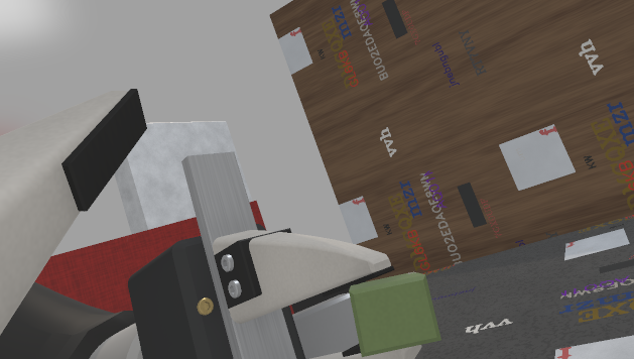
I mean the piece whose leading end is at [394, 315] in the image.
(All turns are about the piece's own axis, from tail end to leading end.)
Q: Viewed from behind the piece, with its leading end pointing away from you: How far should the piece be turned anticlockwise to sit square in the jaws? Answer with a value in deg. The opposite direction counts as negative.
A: -9

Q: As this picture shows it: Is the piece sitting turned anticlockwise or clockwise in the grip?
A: clockwise

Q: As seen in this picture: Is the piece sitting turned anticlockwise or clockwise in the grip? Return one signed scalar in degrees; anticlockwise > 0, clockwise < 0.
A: -9

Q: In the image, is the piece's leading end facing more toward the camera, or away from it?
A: toward

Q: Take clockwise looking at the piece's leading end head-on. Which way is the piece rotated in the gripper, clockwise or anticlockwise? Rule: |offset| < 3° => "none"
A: clockwise
